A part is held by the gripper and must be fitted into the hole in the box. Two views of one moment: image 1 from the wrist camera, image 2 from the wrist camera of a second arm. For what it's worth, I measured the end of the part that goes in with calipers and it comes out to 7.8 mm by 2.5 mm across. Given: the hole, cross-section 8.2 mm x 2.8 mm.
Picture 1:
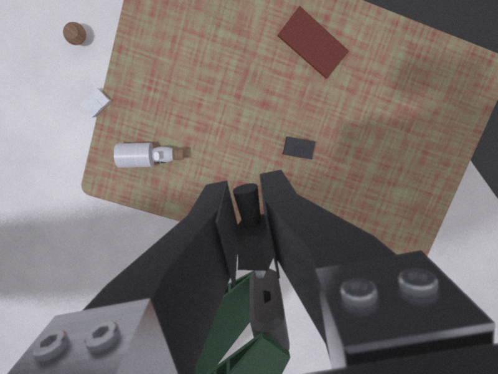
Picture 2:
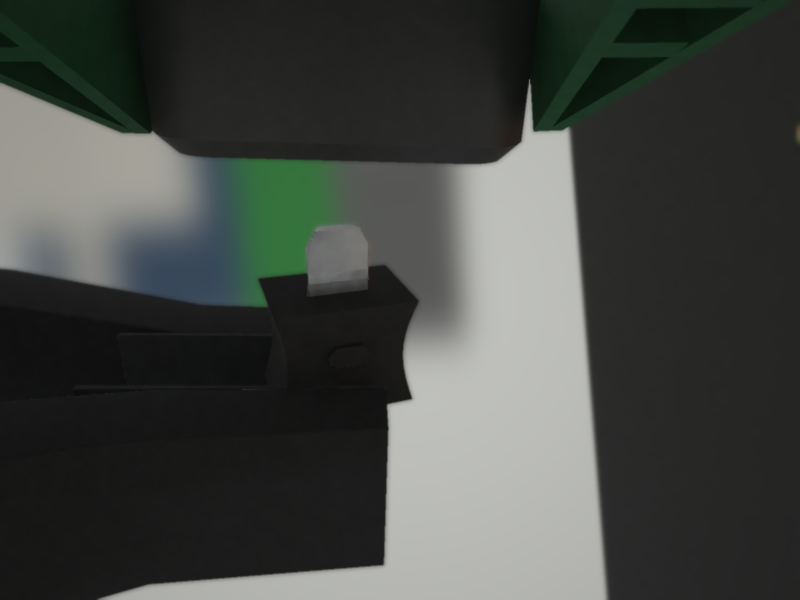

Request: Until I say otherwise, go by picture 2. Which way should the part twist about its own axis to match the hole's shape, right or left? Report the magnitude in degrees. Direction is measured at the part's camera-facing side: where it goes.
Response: left, 18 degrees
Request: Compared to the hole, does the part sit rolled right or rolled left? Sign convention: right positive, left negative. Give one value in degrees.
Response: +18
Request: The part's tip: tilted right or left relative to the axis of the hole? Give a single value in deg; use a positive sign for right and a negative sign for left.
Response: 0
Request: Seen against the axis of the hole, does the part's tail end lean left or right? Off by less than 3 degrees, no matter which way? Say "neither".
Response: neither
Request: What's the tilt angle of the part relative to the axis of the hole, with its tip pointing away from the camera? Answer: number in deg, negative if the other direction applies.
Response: 0
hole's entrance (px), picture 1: x=267, y=295
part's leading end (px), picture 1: x=262, y=274
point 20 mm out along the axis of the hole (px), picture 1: x=258, y=253
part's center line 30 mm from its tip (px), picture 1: x=249, y=207
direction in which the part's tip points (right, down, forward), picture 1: [0.18, 0.93, 0.32]
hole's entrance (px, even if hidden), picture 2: x=317, y=150
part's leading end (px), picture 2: x=335, y=227
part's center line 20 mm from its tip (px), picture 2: x=336, y=367
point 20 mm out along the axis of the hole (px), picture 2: x=321, y=308
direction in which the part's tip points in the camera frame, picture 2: [0.04, -0.90, -0.44]
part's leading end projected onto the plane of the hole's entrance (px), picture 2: x=334, y=151
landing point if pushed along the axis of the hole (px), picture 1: x=266, y=292
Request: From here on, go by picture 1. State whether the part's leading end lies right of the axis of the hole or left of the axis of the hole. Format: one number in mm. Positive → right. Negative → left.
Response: -0.1
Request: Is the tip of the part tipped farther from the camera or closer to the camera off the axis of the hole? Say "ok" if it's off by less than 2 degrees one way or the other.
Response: ok
